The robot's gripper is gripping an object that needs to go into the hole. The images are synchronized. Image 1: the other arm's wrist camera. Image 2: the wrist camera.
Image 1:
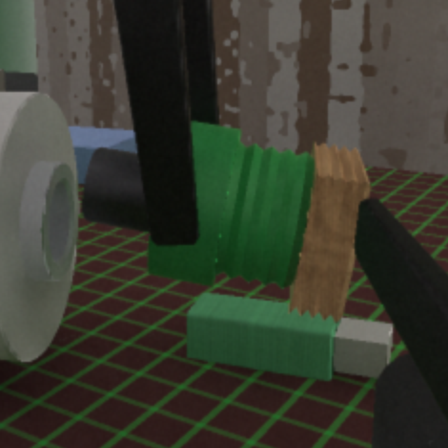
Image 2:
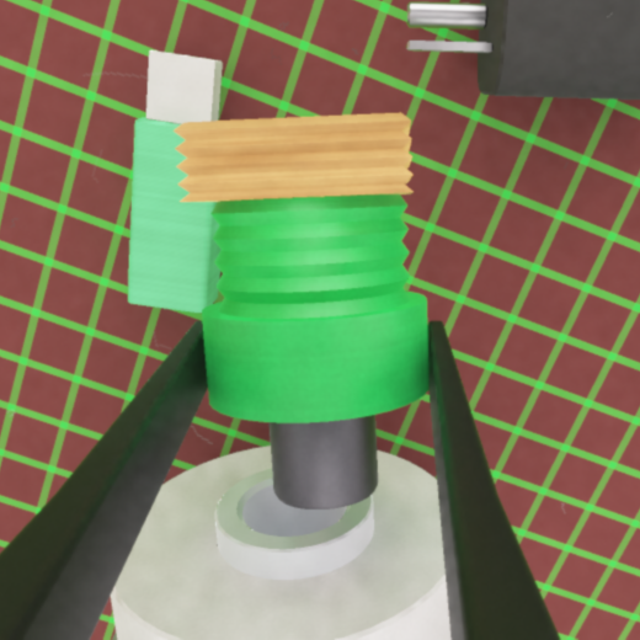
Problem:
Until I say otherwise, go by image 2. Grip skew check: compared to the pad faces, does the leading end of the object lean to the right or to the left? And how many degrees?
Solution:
right, 2°
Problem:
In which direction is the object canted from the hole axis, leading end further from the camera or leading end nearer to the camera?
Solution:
nearer
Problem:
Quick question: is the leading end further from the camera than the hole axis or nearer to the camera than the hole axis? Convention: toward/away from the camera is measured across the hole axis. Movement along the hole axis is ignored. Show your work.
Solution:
Image 2: leading end at (326, 488), hole at (294, 502)
Image 1: leading end at (91, 183), hole at (62, 221)
Let g be the gap along the axis, d the offset away from image 2's camera, and s the offset to the right in image 2
s ≈ 5.8 mm
In image 2 it looks 1.7 mm out along the axis: 0.85 g + 0.53 d - 0.01 s = 1.7
In image 1 it looks -9.3 mm across the axis (down is positive): 0.9 d + 0.44 s = -9.3
Solving: g = 10.3 mm, d = -13.2 mm
=> nearer
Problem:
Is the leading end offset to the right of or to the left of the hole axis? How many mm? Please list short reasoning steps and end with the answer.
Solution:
Leading end at (326, 488), hole at (294, 502)
Gap along the axis ≈ 10.2 mm
Pushed straight in, it lands at (329, 540)
Its miss has a component of 32.1 px to the right
Scale that way ≈ 5.5 px/mm
Offset = 32.1 / 5.5 = 5.8 mm
=> right, 5.8 mm
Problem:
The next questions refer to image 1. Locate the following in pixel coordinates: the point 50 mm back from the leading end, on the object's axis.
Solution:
(305, 222)
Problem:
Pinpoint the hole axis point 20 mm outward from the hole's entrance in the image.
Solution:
(139, 225)
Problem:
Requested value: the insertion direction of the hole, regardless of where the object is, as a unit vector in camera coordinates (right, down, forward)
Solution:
[-0.97, -0.03, 0.24]
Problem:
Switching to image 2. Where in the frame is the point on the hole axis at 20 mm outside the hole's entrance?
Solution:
(288, 406)
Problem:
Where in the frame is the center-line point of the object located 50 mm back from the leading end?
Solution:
(309, 193)
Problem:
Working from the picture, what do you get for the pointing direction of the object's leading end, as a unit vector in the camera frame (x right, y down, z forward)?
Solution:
[0.04, 0.99, 0.15]
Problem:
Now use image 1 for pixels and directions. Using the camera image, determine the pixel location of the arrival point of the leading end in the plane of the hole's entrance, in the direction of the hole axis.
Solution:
(50, 182)
